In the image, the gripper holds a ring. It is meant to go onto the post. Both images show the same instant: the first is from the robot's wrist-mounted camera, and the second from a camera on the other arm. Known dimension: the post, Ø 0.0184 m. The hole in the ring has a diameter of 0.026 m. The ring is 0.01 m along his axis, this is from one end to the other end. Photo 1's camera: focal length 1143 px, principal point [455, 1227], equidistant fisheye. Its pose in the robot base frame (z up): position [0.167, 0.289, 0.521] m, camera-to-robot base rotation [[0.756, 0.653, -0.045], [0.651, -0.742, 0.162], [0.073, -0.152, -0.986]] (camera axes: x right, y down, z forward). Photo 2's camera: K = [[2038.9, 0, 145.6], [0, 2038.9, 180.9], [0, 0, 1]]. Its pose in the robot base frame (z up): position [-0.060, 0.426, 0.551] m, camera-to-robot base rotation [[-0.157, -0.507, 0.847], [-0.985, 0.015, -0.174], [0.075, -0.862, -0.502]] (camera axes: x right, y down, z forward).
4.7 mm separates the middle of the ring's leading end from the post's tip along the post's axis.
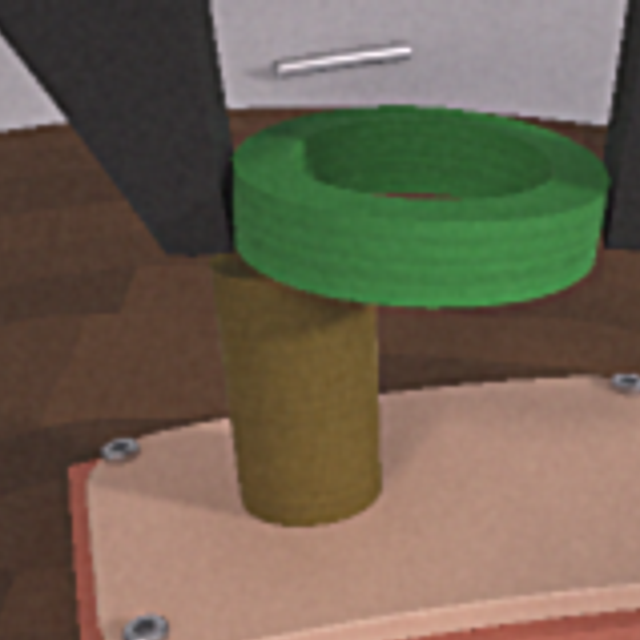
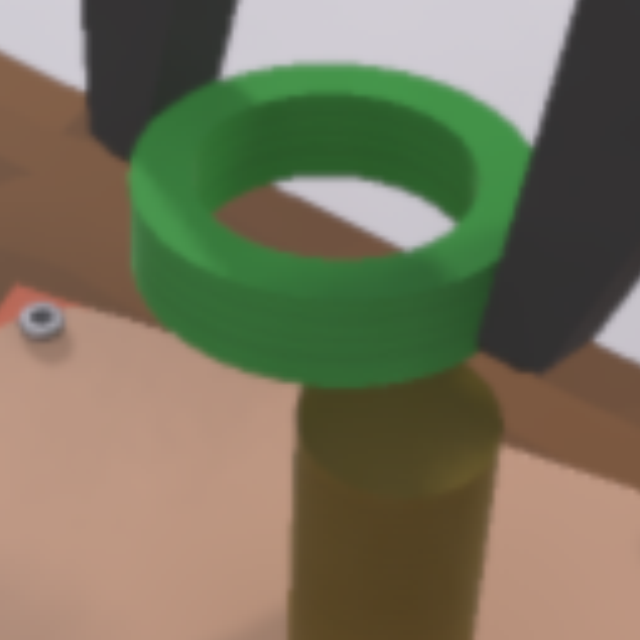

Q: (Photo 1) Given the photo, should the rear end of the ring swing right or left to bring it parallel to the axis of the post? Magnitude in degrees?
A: Left, 4°
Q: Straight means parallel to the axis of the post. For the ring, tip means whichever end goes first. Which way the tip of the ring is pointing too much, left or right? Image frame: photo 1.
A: It points too much to the left.
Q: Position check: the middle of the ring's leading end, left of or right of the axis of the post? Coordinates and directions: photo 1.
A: Right
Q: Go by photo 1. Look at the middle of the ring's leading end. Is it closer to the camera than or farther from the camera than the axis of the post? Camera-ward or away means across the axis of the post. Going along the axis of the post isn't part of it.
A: Closer
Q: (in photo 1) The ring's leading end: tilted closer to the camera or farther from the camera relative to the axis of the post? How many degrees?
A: Farther, 6°
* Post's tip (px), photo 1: [291, 253]
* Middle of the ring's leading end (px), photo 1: [415, 234]
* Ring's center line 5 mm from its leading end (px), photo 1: [419, 195]
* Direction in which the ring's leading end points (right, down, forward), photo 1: [-0.09, 0.28, 0.96]
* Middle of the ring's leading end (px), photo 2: [331, 258]
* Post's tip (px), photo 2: [398, 416]
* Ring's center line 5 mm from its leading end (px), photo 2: [333, 214]
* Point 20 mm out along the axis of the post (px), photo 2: [412, 254]
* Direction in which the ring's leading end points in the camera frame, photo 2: [0.02, 0.82, 0.58]
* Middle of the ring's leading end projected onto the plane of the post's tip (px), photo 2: [329, 294]
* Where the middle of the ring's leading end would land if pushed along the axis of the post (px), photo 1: [416, 272]
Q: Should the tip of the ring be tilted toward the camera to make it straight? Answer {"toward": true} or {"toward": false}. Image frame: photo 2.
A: {"toward": false}
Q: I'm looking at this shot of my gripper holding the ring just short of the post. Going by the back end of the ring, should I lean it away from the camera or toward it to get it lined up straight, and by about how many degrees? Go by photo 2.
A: Toward the camera, 7°
